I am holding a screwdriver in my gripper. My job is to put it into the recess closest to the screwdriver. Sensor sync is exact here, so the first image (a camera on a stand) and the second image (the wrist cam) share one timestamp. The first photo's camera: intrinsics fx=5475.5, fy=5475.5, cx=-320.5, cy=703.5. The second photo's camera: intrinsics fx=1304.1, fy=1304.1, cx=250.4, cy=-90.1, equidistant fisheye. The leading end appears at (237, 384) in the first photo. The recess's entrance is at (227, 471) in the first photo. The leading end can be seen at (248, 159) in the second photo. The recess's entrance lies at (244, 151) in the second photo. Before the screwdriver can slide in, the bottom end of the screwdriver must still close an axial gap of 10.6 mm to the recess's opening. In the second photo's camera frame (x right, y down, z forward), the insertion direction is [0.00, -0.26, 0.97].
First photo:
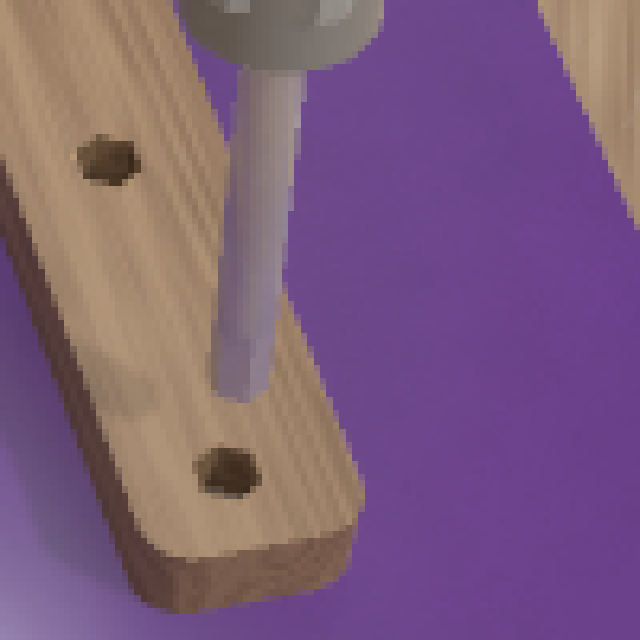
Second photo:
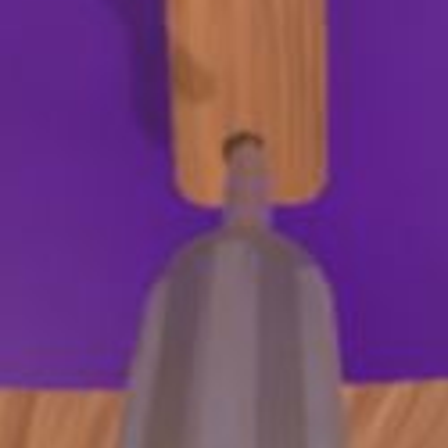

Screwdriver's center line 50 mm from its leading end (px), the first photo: (276, 32)
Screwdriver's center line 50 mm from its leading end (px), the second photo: (243, 291)
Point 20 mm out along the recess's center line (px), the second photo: (243, 208)
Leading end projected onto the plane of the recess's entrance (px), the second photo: (248, 131)
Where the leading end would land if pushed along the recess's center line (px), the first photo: (225, 443)

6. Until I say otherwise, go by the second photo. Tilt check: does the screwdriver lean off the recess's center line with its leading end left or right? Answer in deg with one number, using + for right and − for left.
+1

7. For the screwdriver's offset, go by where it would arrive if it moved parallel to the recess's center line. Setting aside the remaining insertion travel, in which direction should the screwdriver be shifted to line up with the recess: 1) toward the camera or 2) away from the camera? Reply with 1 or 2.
2

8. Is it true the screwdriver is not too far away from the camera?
Yes

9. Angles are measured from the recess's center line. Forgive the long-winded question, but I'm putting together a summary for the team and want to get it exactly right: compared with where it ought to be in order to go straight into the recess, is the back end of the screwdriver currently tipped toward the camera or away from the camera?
Toward

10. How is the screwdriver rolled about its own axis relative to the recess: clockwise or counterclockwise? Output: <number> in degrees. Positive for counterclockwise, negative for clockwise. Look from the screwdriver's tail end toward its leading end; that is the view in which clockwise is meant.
-3

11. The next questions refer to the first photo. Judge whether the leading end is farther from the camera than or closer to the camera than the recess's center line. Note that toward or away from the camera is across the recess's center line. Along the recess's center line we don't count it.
Farther
